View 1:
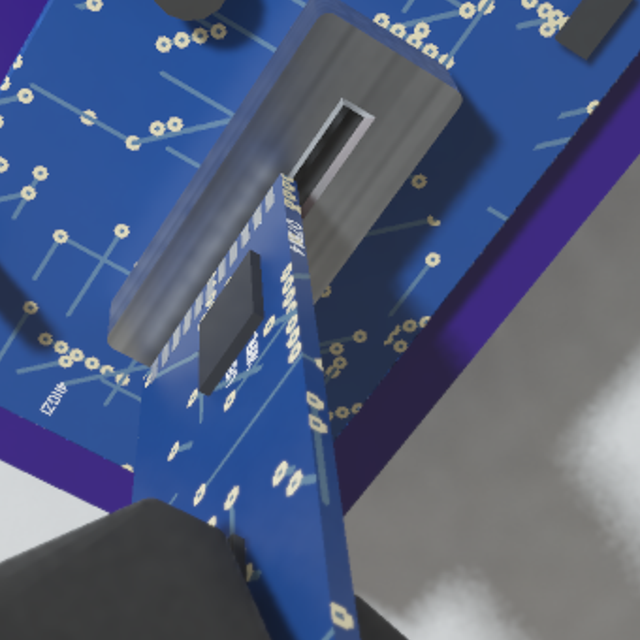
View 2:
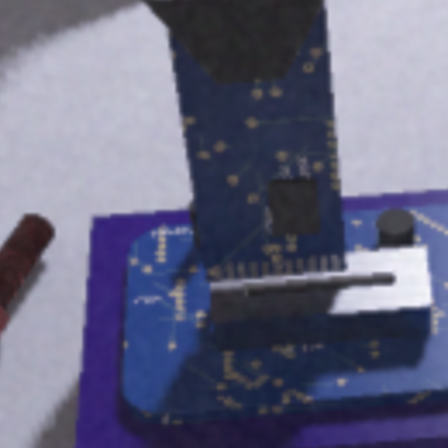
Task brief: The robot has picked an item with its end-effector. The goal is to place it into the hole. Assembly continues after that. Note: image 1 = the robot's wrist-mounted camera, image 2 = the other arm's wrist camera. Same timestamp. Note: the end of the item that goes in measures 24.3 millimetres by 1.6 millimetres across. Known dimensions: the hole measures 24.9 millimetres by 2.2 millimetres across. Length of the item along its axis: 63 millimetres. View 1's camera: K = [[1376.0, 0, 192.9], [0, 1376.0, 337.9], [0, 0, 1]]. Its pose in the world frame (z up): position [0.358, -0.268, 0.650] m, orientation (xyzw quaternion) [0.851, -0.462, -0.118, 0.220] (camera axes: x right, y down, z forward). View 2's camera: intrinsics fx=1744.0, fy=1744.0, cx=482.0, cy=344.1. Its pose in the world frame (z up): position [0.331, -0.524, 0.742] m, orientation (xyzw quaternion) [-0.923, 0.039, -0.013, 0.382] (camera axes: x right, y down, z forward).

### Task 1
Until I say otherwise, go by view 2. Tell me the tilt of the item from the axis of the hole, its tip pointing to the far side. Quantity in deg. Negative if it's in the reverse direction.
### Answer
-1
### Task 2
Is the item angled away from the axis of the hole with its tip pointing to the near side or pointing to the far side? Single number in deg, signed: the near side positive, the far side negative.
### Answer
1
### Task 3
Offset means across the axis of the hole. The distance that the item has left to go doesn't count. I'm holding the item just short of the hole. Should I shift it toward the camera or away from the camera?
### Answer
I should shift it toward the camera.
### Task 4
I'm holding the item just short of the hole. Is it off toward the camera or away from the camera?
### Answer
It's off away from the camera.
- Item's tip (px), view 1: [216, 282]
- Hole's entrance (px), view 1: [276, 225]
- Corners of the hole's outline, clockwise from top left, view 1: [344, 107], [365, 119], [214, 334], [194, 323]
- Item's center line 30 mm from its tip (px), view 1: [217, 464]
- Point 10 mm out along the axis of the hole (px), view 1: [283, 274]
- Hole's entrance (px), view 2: [319, 284]
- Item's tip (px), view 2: [277, 274]
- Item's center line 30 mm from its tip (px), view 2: [260, 135]
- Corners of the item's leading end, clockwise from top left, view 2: [206, 277], [347, 265], [347, 271], [206, 283]
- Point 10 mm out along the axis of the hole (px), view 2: [315, 240]
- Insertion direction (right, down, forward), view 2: [0.01, 0.71, 0.71]
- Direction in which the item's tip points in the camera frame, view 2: [0.01, 0.72, 0.69]
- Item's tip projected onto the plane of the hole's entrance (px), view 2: [277, 279]
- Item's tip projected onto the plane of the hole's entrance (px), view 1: [216, 276]
